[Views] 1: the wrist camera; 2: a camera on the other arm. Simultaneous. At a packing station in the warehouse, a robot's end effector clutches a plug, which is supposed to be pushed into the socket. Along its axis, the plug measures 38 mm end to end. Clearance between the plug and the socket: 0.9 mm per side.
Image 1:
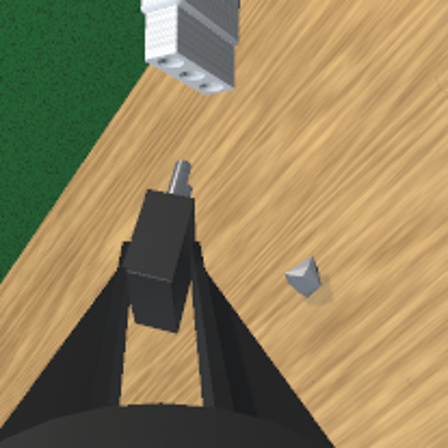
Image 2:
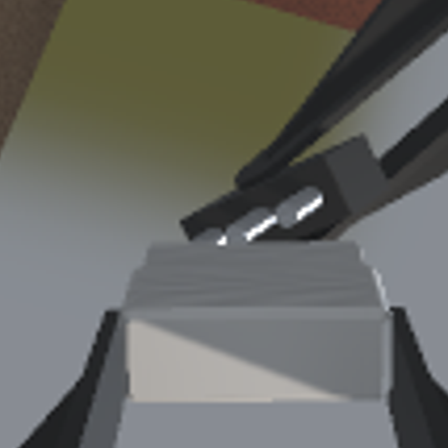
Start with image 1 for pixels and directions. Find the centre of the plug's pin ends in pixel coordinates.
(185, 187)
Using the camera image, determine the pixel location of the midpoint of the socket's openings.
(192, 75)
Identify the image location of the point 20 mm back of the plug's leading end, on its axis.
(168, 245)
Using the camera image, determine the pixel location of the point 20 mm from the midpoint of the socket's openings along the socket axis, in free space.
(191, 138)
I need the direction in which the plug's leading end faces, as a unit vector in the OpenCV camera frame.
[0.27, -0.79, 0.55]
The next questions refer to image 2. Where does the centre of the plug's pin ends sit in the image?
(235, 236)
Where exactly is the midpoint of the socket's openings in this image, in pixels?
(254, 274)
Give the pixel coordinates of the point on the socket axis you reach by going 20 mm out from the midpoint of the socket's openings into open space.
(253, 237)
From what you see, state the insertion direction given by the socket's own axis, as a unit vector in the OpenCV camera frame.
[-0.01, 0.24, -0.97]
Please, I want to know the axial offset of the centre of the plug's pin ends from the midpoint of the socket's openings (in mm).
33.5
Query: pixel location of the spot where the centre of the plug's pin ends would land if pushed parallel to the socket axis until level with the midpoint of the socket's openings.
(233, 297)
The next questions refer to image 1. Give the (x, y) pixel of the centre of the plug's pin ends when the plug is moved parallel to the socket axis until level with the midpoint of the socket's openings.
(186, 81)
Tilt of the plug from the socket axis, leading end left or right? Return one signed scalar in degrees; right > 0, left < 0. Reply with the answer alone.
+13
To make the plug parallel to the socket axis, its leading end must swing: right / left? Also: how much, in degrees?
13° left
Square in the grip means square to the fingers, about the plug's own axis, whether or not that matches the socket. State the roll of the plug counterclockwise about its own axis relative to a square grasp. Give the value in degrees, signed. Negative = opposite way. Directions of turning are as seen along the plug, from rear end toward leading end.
+4
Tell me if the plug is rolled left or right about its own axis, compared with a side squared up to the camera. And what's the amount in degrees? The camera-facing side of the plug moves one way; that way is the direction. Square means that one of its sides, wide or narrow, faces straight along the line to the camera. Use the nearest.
10° left
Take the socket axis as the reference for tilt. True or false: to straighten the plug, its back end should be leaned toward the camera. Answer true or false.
false
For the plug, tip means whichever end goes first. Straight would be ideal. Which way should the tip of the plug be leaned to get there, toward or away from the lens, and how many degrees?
Toward the lens, 20°
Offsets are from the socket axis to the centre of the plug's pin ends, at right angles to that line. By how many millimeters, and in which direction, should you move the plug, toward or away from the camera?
5.3 mm toward the camera
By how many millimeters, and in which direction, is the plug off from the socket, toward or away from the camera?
5.3 mm away from the camera
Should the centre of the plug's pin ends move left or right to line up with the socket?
right
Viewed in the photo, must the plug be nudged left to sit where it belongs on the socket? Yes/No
No
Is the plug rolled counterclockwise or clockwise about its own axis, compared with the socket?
clockwise
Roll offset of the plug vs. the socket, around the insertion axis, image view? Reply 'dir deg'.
cw 27
